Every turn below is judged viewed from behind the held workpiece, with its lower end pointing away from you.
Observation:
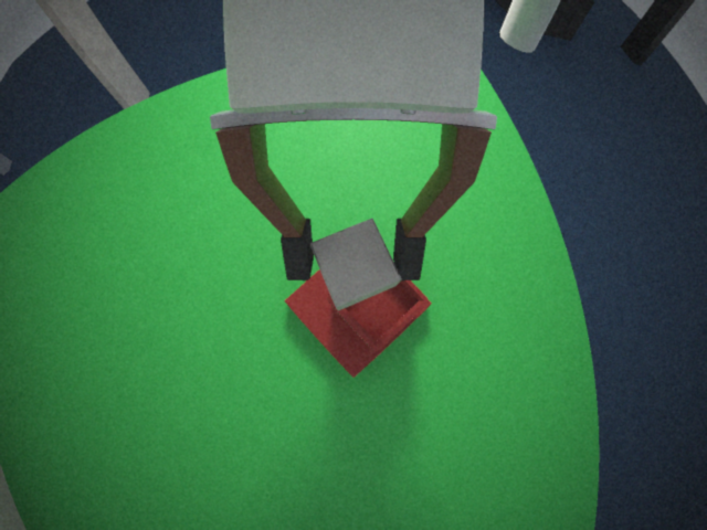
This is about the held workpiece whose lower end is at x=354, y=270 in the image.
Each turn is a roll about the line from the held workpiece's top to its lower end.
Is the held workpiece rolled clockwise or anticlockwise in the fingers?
Anticlockwise

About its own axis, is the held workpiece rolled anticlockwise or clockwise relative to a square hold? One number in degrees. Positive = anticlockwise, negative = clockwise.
23.2

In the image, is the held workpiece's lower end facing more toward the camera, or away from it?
Away
